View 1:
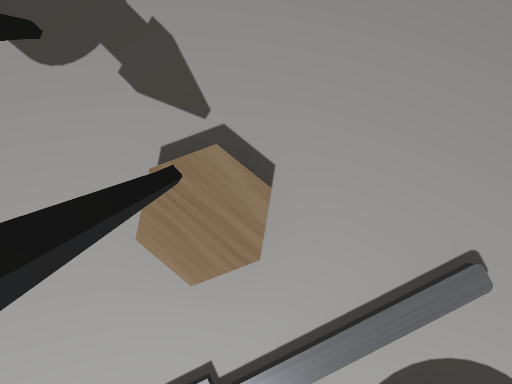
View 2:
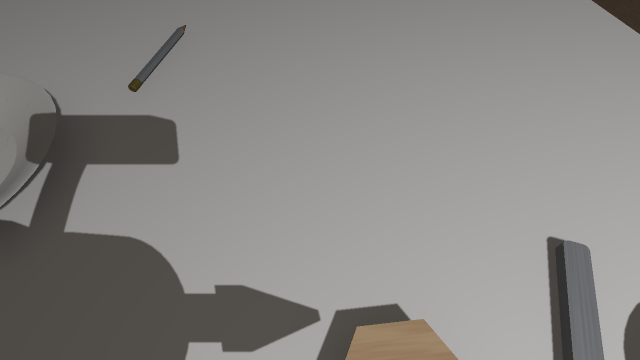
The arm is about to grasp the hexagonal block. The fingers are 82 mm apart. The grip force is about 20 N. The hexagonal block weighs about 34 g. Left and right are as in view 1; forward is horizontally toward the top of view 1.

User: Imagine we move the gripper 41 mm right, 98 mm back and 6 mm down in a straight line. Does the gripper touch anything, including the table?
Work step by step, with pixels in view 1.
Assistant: Path of the gripper's tip: [104, 100] to [198, 335]
Height above the table: 49 mm to 42 mm
Nothing is in the way.
Answer: No
